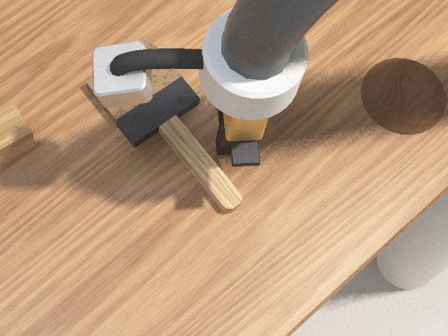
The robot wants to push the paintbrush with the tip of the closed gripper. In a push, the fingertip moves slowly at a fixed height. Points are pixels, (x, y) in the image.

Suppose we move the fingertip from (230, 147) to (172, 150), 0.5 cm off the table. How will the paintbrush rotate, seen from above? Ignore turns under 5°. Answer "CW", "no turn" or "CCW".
CW

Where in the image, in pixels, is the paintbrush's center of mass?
(160, 114)

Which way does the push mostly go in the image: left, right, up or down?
left
